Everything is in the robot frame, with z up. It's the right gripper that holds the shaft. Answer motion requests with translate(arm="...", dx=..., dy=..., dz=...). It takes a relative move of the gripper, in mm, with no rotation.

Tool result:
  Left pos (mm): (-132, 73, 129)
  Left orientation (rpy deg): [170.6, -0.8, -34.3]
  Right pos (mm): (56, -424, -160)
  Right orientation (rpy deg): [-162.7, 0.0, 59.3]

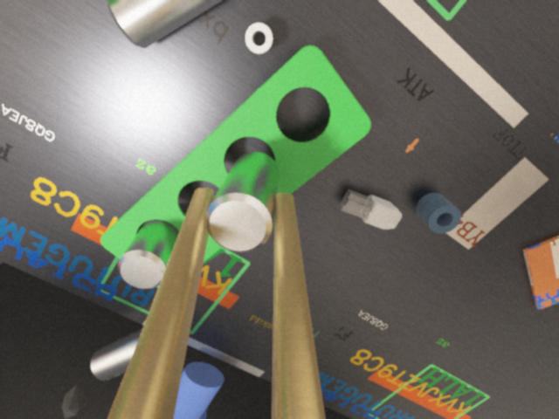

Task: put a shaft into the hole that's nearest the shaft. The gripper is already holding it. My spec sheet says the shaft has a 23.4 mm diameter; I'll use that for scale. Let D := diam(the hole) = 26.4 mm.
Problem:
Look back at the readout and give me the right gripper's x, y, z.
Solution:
(56, -424, -160)
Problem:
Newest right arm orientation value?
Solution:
[-162.7, 0.0, 59.3]
